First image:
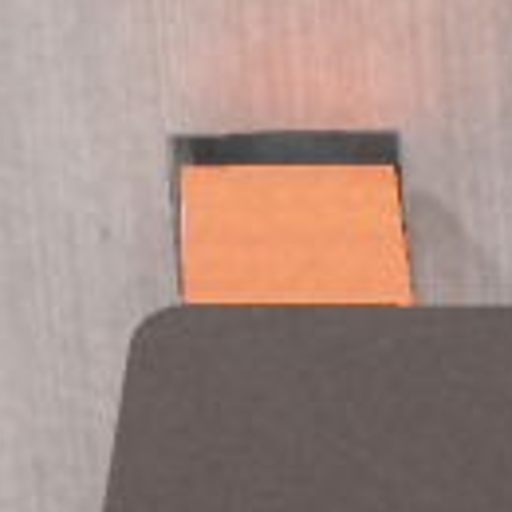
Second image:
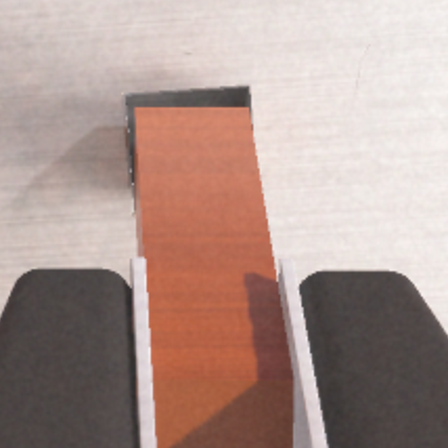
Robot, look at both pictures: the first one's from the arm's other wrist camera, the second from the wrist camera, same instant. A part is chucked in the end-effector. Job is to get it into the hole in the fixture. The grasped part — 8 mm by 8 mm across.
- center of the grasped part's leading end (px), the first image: [287, 262]
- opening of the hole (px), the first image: [291, 239]
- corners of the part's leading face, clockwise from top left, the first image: [181, 166], [394, 166], [392, 357], [182, 357]
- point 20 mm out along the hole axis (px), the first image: [239, 477]
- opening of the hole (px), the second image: [190, 150]
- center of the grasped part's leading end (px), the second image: [191, 159]
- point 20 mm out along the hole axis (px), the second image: [203, 241]
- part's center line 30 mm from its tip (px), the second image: [213, 363]
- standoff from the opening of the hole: 2.1 mm
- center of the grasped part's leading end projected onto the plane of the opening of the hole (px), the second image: [190, 150]
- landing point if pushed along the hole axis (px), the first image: [292, 240]
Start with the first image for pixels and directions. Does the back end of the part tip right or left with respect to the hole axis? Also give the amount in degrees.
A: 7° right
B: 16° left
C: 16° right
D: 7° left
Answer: A
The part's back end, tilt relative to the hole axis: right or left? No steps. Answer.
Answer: right
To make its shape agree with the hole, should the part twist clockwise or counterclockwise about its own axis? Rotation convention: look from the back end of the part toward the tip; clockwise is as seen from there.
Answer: counterclockwise
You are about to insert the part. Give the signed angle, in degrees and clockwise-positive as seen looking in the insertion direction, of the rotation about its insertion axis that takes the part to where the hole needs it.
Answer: -4°
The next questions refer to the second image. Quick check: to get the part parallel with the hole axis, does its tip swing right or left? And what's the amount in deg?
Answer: left, 1°
